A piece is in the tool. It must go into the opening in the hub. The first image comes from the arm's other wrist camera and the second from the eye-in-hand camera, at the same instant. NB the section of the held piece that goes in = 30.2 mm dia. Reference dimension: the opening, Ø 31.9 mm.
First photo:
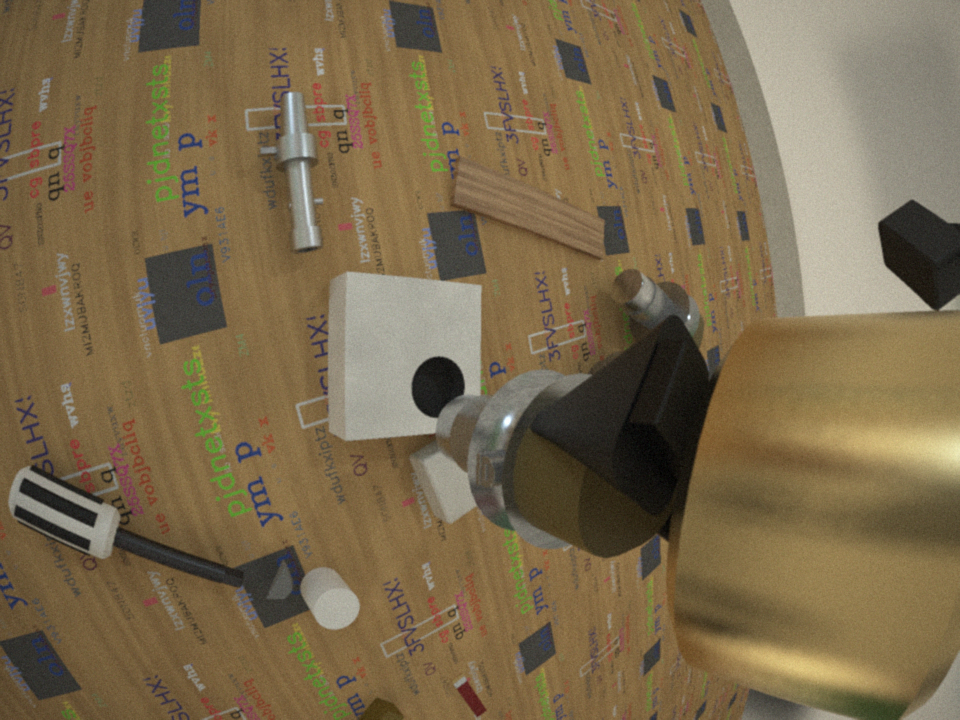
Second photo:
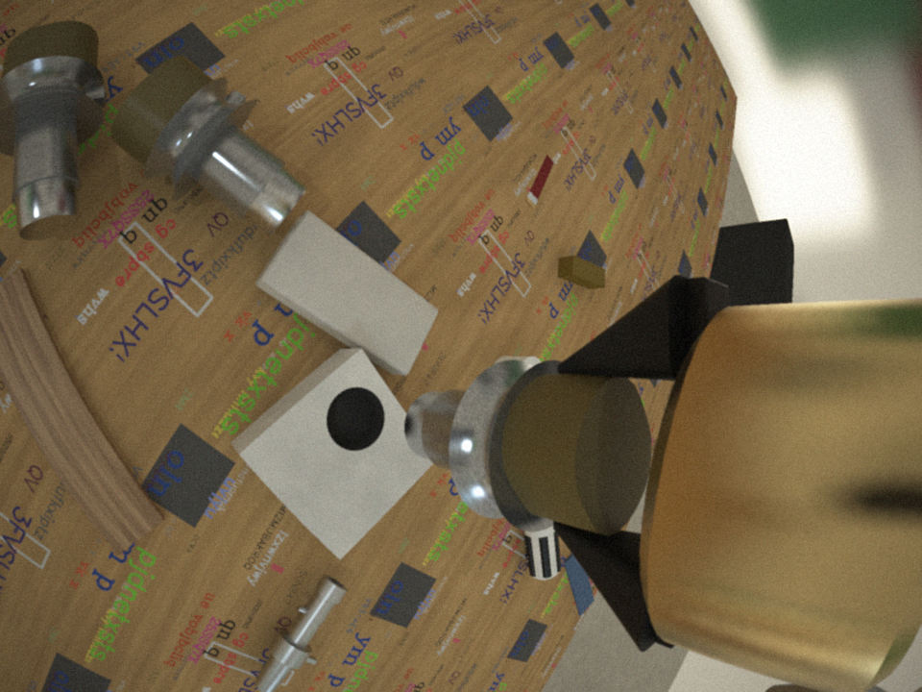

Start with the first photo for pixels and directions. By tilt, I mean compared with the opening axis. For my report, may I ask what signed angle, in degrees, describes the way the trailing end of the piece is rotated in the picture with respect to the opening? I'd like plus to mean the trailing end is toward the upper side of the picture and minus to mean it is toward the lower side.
-3°
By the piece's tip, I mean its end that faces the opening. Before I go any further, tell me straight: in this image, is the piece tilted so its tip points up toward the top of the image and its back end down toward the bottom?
Yes
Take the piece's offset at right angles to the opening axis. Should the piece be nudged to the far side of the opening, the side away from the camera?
Yes
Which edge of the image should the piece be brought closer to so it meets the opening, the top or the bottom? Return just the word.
top
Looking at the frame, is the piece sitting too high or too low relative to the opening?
Too low
